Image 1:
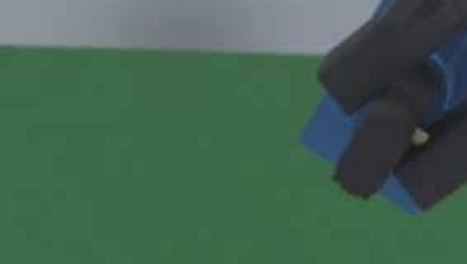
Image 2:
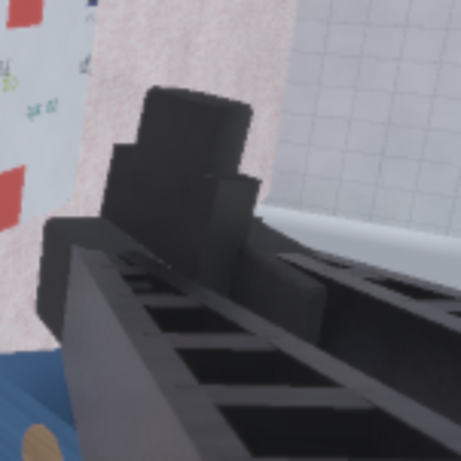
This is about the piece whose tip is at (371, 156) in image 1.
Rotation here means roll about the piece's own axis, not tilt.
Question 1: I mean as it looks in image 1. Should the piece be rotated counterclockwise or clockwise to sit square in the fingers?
clockwise

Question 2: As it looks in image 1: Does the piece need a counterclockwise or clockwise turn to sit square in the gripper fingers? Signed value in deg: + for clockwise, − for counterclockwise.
21

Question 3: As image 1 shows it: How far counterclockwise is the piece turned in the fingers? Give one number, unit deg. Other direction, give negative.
21
